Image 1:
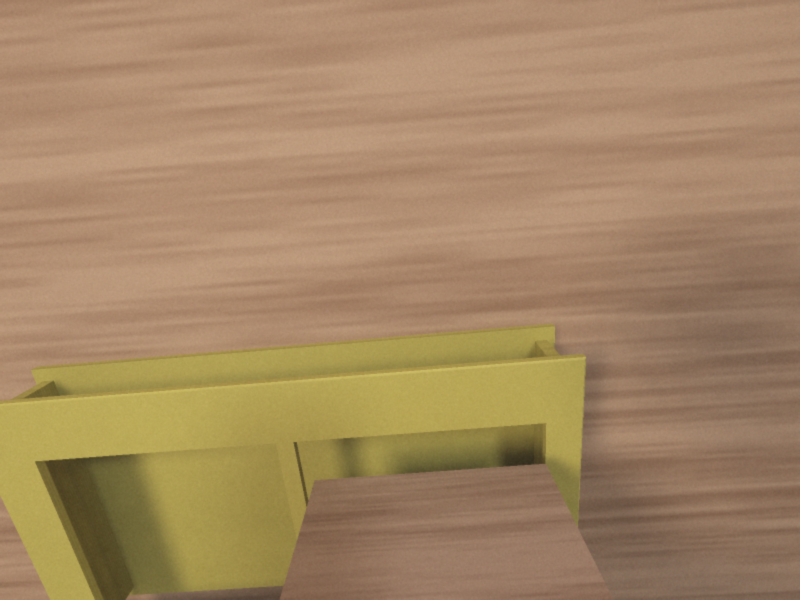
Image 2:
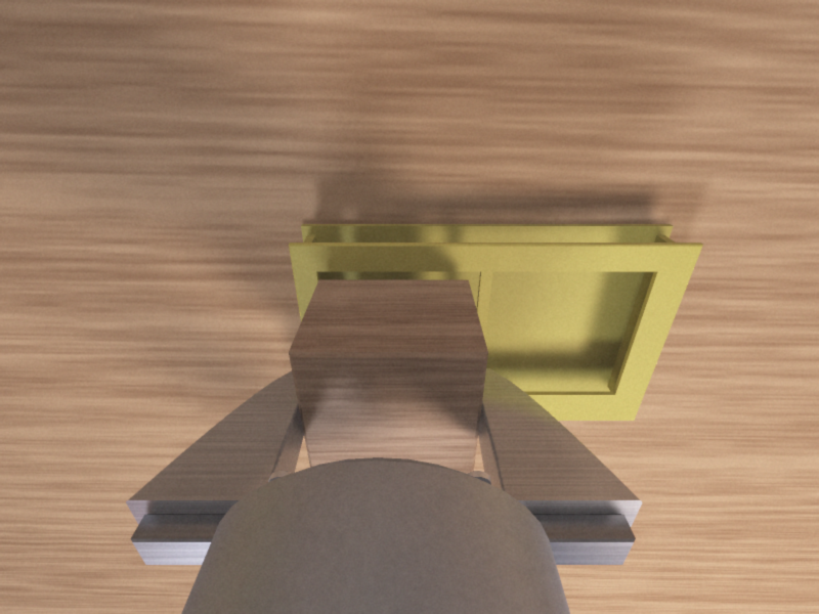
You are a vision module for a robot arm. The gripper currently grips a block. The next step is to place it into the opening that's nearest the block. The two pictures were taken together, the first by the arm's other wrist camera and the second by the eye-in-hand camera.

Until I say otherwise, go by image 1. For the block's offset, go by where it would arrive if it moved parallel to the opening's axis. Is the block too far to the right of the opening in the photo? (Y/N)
Y
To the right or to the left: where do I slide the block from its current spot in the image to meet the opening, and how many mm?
To the left, 2 mm
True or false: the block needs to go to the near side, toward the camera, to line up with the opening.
True
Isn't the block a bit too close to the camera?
No
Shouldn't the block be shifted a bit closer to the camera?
Yes
